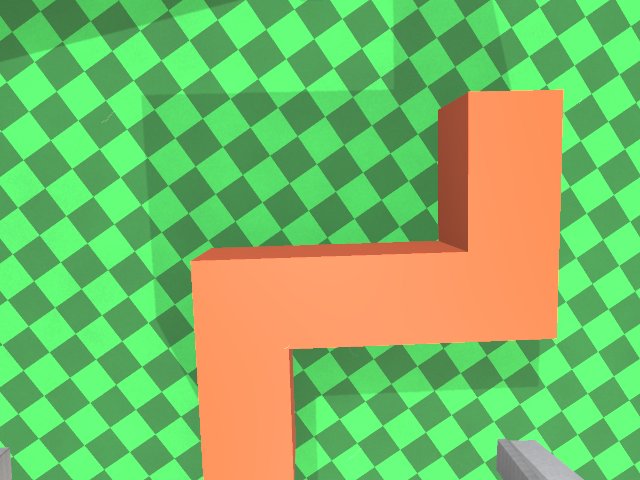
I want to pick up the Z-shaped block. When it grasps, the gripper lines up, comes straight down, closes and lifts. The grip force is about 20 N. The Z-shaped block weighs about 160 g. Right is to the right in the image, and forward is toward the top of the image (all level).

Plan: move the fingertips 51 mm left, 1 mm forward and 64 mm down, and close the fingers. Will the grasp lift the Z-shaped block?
No.

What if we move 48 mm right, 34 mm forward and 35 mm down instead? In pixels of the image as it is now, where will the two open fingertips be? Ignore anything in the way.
(251, 276) and (613, 274)

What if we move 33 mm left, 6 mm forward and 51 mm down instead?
(6, 354) and (335, 351)
